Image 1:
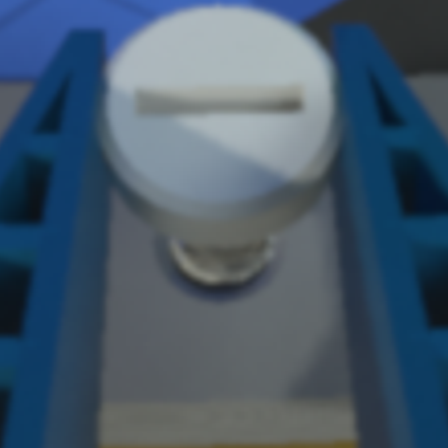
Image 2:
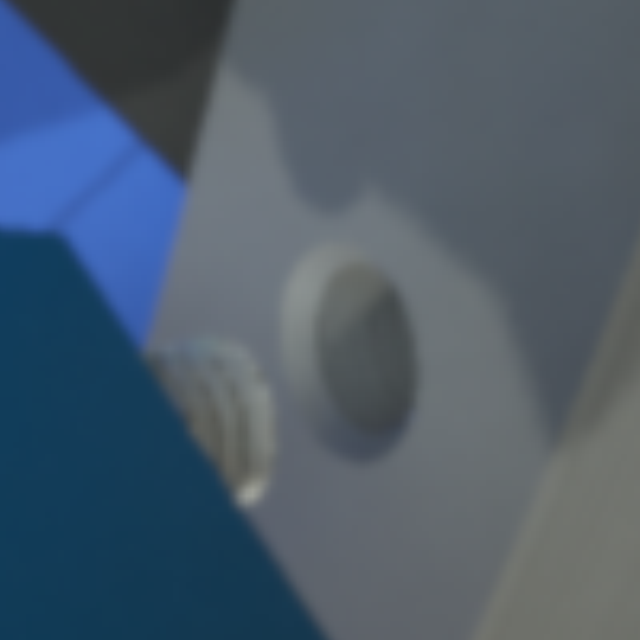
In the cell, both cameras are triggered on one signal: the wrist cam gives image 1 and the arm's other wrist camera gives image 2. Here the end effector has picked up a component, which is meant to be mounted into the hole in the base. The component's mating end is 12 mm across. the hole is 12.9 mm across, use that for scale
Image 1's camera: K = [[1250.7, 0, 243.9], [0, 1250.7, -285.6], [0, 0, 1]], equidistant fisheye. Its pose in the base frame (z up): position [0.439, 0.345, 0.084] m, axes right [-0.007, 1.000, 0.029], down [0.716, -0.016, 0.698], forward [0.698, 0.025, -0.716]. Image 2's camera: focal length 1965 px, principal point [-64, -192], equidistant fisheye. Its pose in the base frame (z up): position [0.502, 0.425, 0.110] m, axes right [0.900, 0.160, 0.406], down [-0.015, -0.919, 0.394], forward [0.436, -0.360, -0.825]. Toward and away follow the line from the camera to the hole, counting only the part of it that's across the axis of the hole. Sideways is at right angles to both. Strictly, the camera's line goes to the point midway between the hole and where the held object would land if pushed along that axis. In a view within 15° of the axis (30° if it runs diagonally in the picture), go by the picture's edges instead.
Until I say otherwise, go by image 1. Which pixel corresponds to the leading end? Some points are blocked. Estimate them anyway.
[222, 236]

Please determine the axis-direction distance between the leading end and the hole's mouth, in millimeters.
13.3 mm

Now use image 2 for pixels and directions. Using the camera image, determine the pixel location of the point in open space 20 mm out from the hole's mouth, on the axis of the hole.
[110, 399]

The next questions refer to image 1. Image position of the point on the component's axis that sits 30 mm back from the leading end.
[220, 118]

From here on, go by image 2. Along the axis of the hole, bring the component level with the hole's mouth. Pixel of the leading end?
[383, 386]

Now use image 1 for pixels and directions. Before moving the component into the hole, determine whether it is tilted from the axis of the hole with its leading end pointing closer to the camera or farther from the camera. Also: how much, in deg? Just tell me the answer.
0.0°

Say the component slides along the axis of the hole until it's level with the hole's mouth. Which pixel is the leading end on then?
[223, 275]

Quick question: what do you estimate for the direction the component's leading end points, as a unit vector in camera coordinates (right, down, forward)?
[-0.01, 0.72, 0.70]

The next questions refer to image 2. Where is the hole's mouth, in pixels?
[346, 353]

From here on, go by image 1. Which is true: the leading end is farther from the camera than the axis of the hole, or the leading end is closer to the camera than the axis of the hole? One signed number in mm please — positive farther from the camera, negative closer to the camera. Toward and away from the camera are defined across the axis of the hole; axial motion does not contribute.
-4.6

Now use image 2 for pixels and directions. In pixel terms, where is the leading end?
[229, 420]

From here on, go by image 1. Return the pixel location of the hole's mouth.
[220, 241]
